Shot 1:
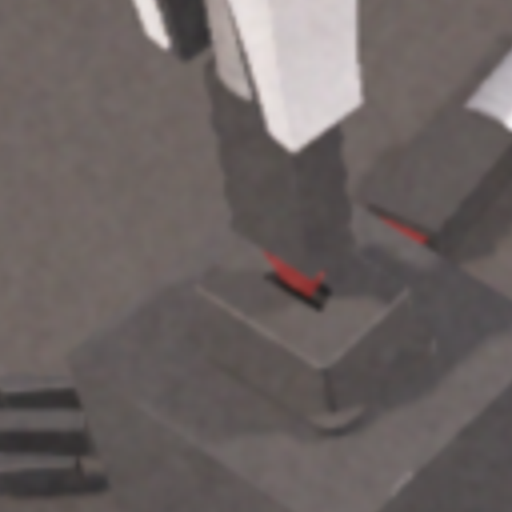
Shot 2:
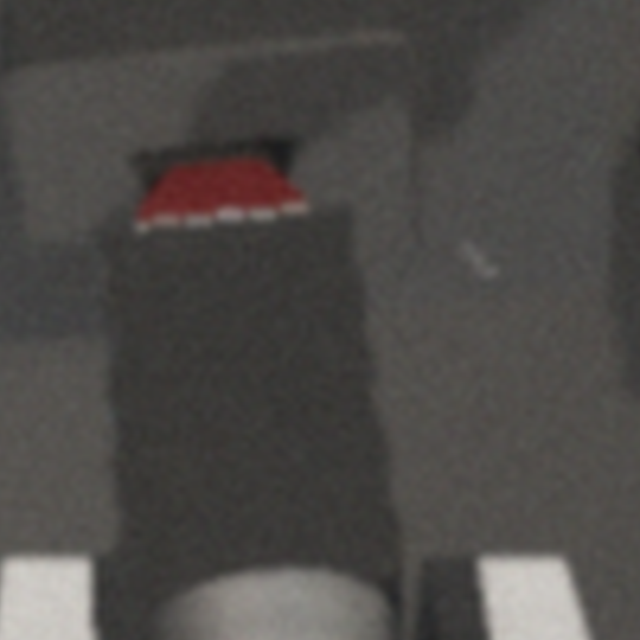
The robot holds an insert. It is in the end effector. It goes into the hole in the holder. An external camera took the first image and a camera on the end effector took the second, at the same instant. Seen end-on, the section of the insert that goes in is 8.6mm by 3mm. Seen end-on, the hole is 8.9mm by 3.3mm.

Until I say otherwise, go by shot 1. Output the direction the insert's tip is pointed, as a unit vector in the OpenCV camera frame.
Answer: [0.01, 0.57, 0.82]

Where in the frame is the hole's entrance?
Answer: (300, 285)

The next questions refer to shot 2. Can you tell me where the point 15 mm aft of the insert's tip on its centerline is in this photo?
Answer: (240, 382)

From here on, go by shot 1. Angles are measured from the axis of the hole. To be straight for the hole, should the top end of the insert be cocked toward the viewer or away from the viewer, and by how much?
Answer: Toward the viewer, 3.6°

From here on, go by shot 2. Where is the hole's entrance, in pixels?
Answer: (217, 170)

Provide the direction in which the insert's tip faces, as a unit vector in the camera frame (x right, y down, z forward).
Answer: [-0.04, -0.77, 0.64]

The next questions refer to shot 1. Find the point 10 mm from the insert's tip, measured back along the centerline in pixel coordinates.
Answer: (290, 218)

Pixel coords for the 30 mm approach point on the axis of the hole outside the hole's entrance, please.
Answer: (258, 92)

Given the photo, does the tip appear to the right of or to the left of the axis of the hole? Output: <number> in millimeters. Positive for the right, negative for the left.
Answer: 0.1

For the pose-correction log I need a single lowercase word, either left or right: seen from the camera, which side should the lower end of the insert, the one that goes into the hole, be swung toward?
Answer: right

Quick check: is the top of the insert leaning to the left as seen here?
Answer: No.

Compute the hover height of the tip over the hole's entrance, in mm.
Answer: 0.2 mm

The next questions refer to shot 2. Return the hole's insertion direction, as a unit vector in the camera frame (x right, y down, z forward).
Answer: [0.00, -0.72, 0.69]

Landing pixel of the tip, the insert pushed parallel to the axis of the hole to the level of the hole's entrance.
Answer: (215, 171)

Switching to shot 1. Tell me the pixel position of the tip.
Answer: (301, 284)

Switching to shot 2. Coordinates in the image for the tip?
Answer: (216, 174)

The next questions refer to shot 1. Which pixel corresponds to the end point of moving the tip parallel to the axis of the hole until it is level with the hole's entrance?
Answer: (301, 285)
